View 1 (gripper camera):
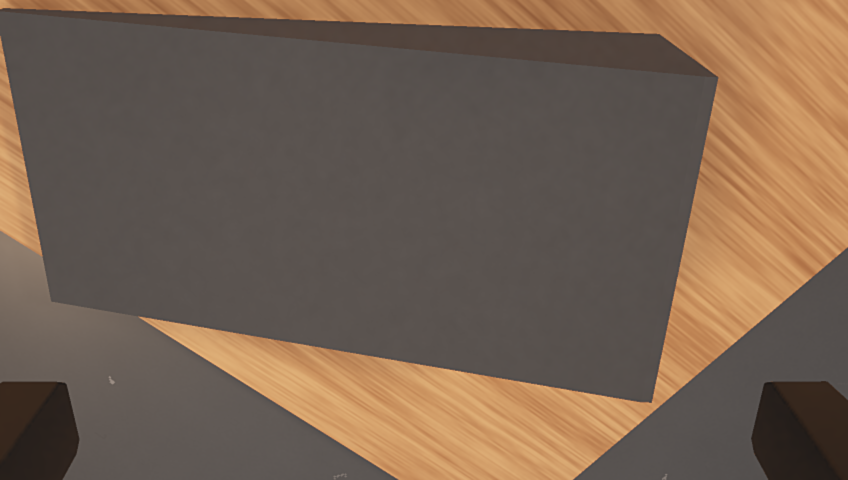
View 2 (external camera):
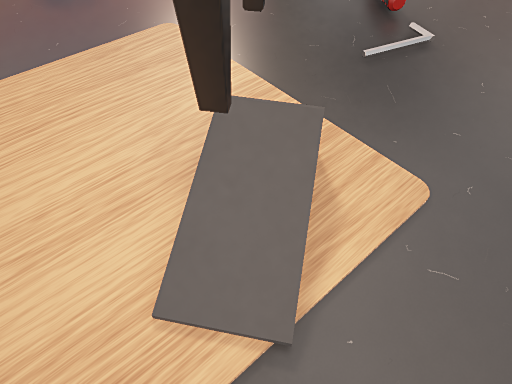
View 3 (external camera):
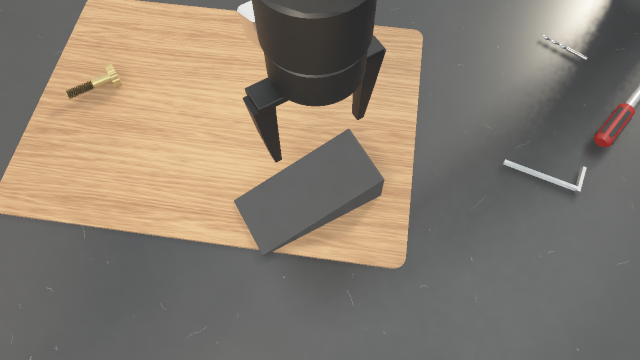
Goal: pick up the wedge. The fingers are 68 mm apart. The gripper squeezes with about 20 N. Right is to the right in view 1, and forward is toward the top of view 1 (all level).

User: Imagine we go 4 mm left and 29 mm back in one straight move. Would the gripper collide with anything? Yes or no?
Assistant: No
